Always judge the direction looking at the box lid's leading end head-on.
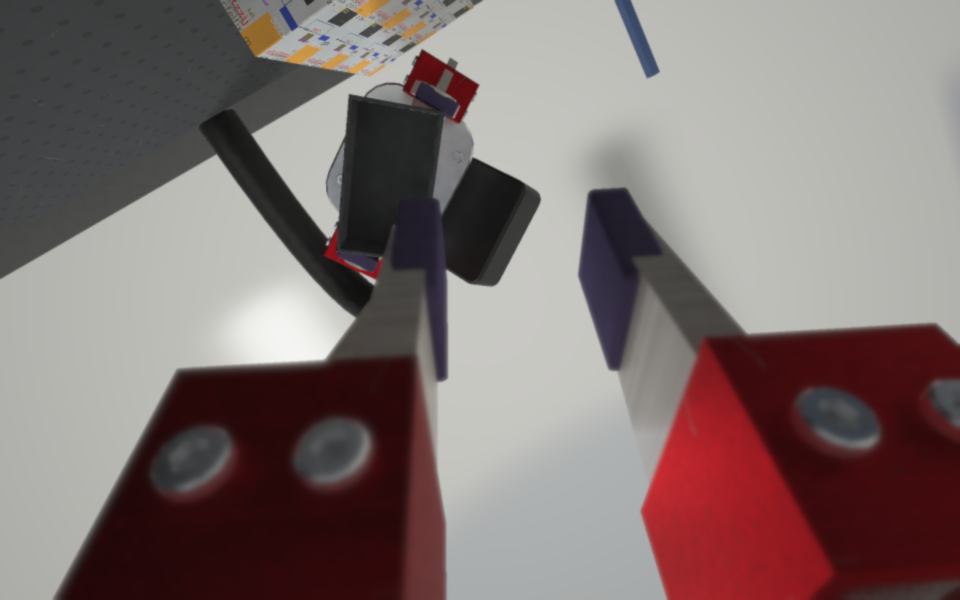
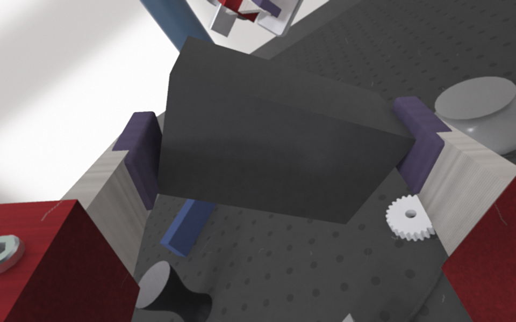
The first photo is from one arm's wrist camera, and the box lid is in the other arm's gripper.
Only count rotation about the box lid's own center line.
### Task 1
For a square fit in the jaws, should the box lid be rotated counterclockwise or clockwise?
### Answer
clockwise

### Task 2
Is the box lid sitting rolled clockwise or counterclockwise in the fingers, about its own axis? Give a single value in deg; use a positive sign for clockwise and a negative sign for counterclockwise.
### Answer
-20

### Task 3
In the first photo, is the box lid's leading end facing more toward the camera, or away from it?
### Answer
toward
